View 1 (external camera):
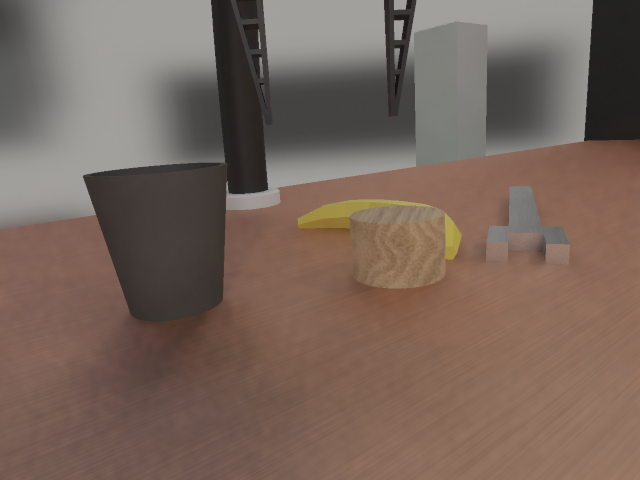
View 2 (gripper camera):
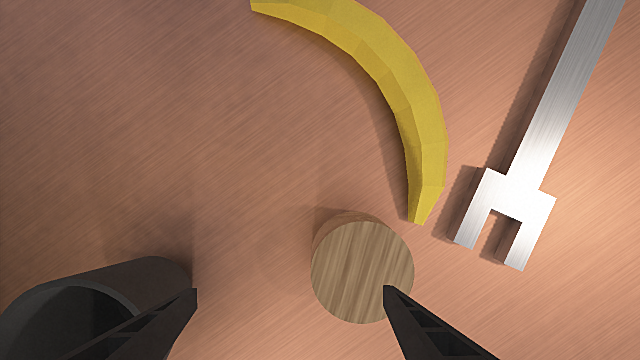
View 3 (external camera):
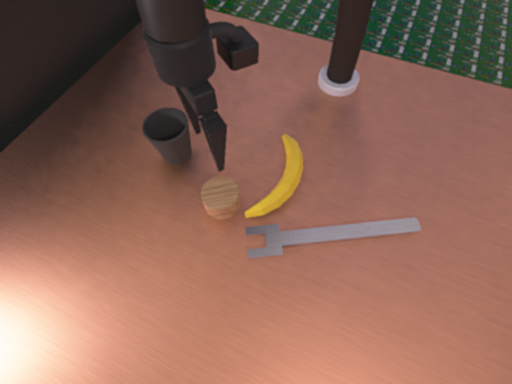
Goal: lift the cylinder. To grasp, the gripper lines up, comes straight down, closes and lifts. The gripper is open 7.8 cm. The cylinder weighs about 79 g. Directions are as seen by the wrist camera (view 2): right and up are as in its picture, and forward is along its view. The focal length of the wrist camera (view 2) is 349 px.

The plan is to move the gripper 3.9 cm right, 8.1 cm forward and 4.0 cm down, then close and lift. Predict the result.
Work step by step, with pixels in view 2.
Open fingertips: (301, 318) and (420, 316)
Their height above the table: 2.8 cm
Way in: clear.
The fingers overlap it by 1.4 cm from their tips.
They only catch its edge, so the first finger pushes it aside.
Answer: A finger catches its edge, and pushes it aside.
